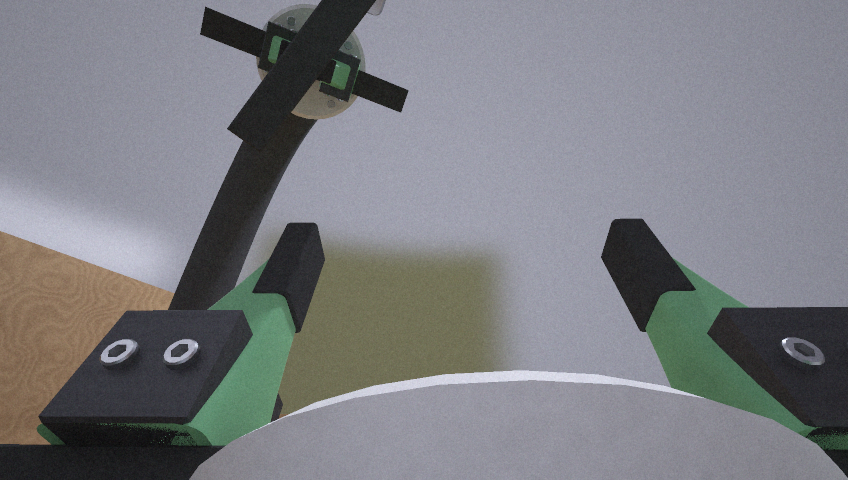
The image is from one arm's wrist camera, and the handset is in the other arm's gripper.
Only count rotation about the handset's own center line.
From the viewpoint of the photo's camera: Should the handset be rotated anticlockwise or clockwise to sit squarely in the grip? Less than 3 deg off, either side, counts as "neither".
anticlockwise
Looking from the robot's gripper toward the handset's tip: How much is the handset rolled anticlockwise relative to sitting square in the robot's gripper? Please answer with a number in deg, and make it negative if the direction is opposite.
20.6
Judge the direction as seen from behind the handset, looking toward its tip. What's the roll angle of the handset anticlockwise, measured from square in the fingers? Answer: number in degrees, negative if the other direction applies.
20.6
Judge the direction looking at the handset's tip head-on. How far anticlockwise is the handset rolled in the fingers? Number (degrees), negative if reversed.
-20.6
